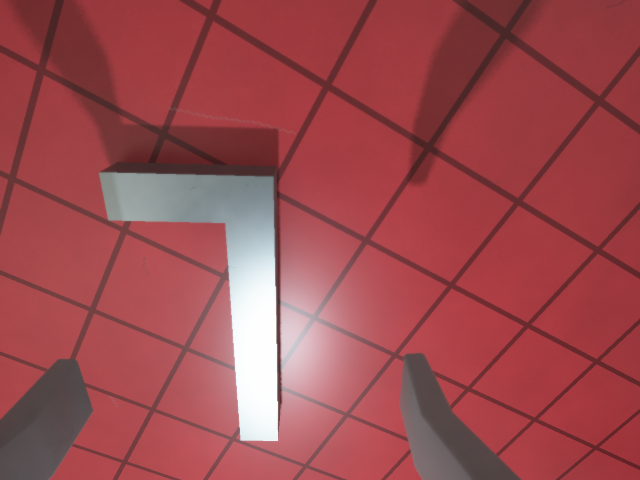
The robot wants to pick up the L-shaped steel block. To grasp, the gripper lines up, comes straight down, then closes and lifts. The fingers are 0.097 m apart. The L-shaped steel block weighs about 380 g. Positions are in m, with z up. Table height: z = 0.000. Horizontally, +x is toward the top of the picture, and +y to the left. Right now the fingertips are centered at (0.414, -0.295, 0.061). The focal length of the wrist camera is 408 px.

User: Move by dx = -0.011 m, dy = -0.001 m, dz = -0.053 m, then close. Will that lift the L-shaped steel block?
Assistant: Yes
